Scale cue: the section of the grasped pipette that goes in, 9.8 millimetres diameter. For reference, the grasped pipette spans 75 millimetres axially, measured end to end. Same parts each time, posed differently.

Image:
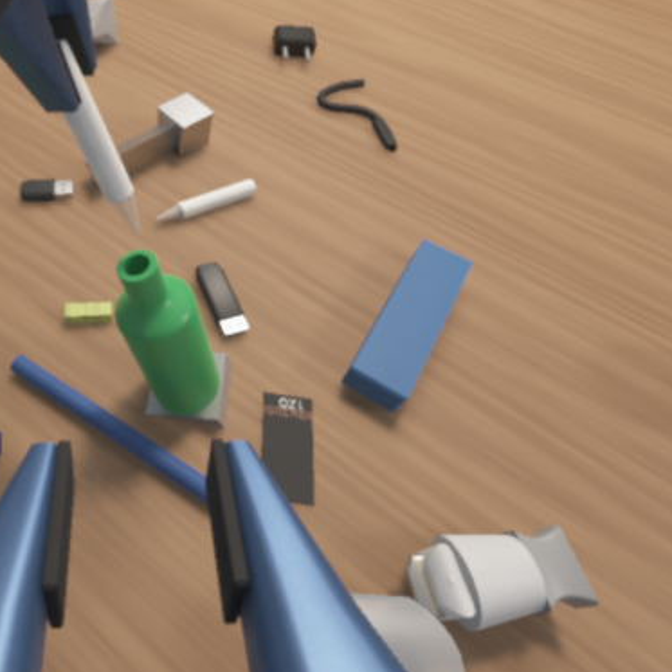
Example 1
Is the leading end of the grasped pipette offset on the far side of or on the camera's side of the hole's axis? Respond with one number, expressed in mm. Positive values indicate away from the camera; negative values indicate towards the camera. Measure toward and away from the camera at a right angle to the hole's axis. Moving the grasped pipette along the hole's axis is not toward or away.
7.6
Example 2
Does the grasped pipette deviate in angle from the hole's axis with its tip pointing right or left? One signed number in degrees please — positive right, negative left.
3

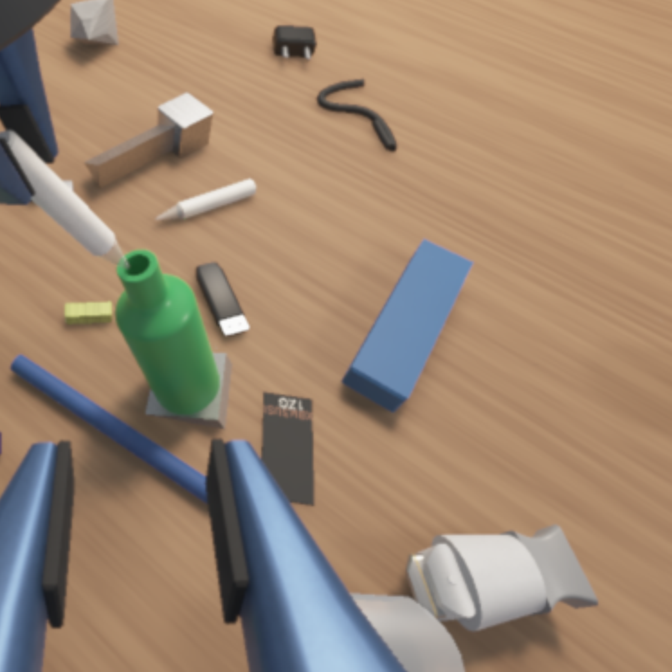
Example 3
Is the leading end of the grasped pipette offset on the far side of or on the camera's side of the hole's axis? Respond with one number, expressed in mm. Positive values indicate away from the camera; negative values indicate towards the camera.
-1.4
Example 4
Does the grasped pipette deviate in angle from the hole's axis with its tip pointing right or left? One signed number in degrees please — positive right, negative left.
15

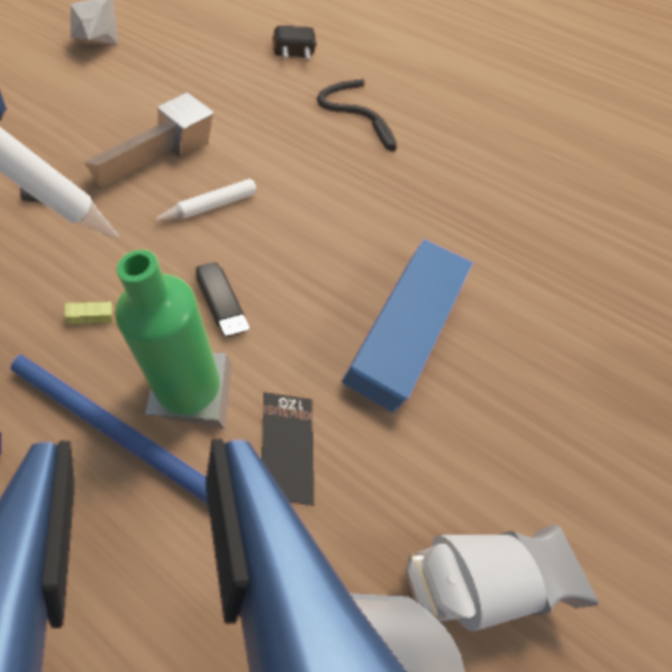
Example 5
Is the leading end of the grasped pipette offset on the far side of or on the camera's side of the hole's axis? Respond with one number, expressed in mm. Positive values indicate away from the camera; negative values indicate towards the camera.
-2.3
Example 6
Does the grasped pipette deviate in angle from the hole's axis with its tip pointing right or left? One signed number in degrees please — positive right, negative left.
25

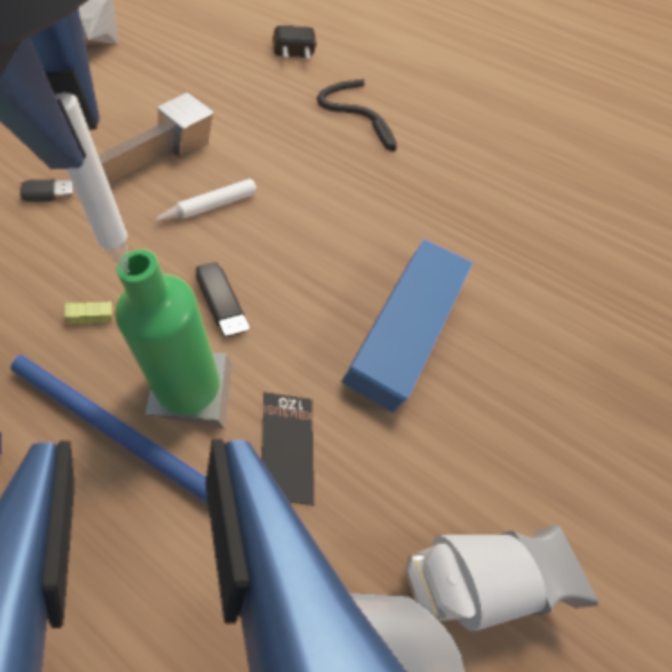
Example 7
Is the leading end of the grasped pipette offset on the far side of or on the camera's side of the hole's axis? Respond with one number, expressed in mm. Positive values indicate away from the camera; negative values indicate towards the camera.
-2.7
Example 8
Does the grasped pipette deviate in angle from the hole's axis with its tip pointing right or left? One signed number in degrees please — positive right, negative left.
-2
